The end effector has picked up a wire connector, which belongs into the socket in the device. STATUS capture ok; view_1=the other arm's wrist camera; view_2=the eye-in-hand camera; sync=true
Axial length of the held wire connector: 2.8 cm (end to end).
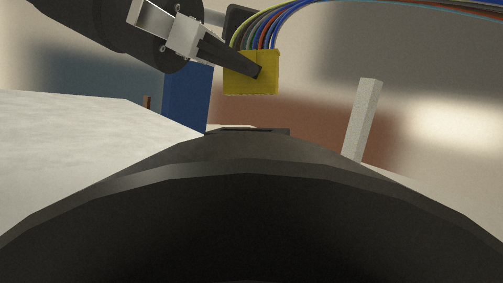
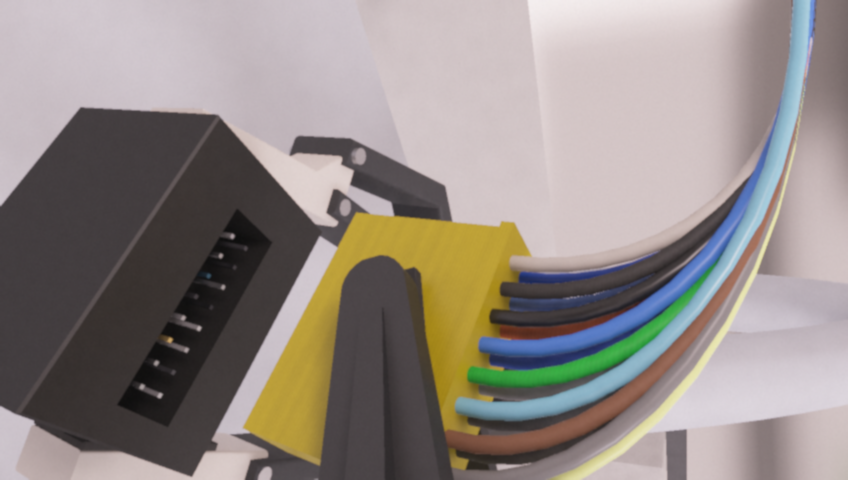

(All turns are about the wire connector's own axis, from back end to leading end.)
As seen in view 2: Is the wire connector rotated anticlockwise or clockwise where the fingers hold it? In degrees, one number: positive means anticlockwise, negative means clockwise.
-4
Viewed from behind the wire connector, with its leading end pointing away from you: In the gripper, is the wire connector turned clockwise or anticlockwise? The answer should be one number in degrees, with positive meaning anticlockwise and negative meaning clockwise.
-4
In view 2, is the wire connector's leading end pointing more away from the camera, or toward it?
Away
